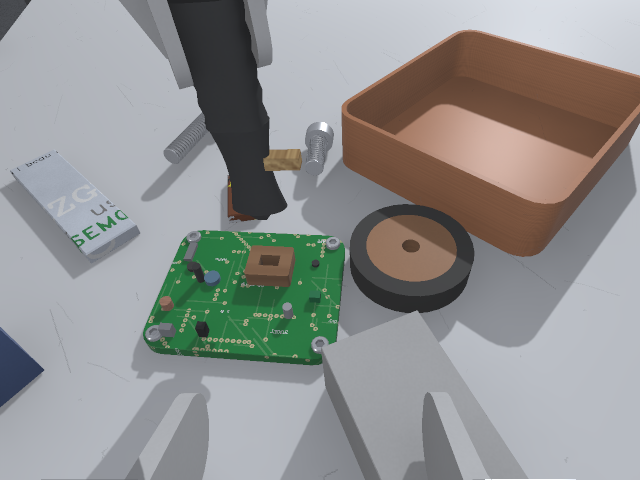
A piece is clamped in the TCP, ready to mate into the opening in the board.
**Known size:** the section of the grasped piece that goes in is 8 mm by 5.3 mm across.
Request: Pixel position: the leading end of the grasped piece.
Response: (262, 217)
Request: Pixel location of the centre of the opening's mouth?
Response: (269, 260)
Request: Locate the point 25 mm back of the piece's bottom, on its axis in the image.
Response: (248, 165)
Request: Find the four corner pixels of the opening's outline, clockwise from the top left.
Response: (260, 254), (280, 255), (278, 266), (258, 265)
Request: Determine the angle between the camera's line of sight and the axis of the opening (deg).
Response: 41.2
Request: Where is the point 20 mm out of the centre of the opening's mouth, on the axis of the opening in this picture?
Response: (261, 226)
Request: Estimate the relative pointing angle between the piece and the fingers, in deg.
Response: 12.3
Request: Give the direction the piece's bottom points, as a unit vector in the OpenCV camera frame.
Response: [0.09, 0.68, 0.73]
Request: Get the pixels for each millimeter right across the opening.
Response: 2.5
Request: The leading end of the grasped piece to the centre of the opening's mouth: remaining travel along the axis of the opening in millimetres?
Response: 20.6 mm
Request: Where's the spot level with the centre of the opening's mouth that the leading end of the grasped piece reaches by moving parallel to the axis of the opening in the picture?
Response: (270, 252)
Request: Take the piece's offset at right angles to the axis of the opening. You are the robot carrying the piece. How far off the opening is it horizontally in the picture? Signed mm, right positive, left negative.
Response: +1.1 mm
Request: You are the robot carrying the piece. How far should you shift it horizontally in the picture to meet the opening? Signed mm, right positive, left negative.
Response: -1.1 mm
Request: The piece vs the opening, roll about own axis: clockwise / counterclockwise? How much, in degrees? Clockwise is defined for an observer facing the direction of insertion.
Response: 0.0°
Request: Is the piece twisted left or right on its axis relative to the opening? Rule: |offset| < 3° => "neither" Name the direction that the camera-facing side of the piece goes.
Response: neither
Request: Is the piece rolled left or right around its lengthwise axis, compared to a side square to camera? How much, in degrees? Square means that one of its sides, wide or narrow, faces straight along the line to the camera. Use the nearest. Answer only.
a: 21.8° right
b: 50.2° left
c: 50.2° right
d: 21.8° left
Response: d
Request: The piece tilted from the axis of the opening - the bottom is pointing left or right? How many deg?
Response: 2.1° right
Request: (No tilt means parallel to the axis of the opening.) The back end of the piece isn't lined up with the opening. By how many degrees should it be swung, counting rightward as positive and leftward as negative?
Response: +2.1°
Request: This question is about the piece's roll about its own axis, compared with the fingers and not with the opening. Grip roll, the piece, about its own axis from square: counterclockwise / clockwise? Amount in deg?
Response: 28.5° clockwise
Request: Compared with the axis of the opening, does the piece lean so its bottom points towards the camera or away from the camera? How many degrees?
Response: 1.0° towards
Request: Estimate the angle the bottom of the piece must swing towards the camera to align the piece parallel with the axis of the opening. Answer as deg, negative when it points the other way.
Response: -1.0
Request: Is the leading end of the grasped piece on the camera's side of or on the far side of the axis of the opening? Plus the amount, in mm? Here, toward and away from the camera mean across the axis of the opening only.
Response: 3.9 mm to the far side
